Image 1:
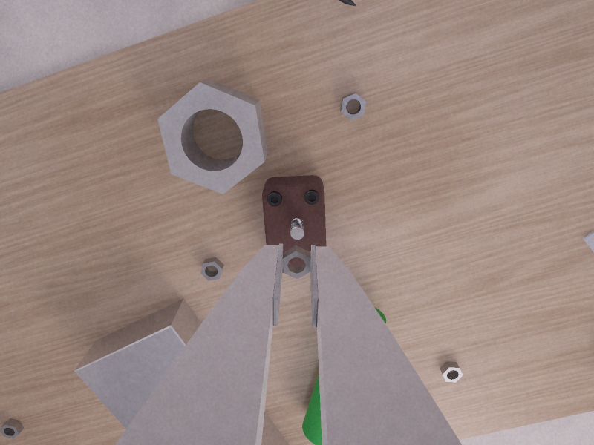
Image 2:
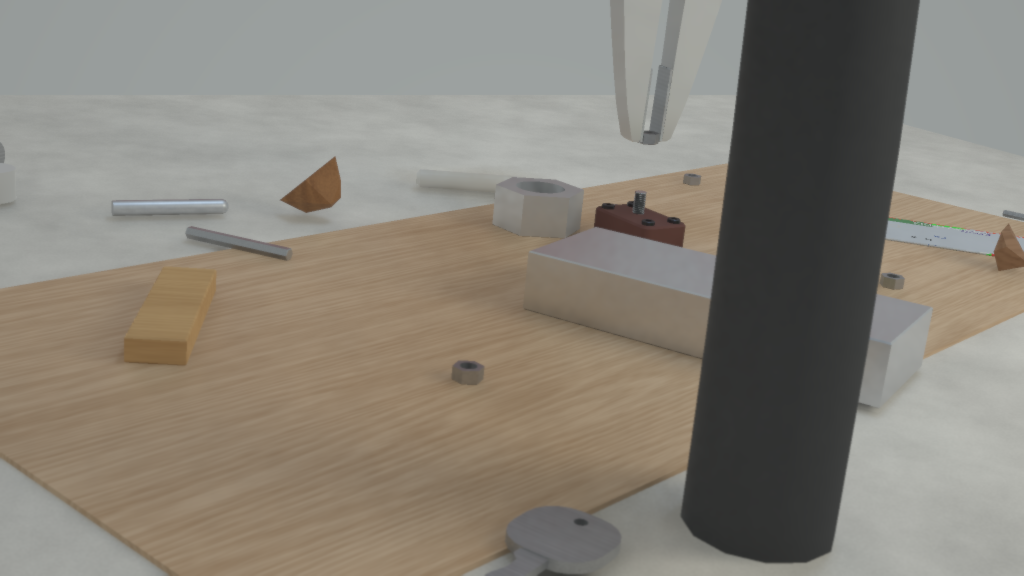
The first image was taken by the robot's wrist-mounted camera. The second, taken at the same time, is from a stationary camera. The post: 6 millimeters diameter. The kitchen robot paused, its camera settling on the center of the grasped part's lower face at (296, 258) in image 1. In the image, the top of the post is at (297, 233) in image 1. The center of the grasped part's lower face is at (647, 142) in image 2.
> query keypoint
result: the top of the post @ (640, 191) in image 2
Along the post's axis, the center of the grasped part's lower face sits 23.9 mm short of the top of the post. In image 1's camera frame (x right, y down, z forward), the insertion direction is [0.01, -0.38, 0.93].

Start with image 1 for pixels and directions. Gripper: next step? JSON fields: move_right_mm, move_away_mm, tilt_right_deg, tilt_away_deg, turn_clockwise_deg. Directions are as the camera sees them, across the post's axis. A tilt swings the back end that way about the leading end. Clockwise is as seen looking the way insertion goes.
{"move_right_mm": 0.0, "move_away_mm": 0.0, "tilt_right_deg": 0, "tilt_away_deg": 0, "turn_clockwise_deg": 0}
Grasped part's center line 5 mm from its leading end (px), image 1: (296, 265)
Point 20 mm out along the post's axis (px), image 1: (296, 254)
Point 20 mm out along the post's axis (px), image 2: (645, 150)
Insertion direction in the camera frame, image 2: [-0.09, 0.95, 0.30]
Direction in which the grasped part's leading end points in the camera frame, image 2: [-0.09, 0.95, 0.30]
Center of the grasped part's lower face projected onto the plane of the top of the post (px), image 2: (640, 191)
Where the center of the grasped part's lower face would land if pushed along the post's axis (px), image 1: (297, 233)
